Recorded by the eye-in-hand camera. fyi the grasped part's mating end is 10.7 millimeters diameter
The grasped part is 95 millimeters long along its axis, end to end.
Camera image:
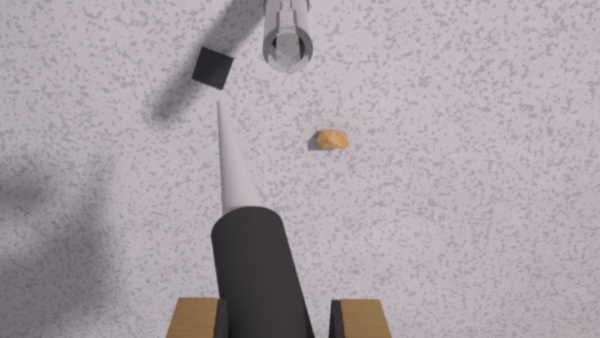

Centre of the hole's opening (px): (287, 49)
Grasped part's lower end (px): (220, 102)
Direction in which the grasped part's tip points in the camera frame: [-0.19, -0.66, 0.73]
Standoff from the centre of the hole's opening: 28.8 mm
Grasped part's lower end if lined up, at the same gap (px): (289, 84)
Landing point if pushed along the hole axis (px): (228, 66)

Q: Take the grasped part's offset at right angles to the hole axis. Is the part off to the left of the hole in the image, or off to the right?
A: It's off to the left.

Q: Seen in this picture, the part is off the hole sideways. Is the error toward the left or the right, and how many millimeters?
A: Toward the left, 19.2 mm

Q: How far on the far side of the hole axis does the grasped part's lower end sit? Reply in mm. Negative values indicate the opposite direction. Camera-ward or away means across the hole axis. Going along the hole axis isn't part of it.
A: +8.0

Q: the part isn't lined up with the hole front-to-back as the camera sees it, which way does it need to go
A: forward, toward the camera

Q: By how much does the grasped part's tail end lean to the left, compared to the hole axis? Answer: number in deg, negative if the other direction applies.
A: -13

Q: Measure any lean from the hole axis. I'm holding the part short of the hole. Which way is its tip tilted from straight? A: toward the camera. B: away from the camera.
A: A

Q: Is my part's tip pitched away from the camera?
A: No.
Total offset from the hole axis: 20.8 mm
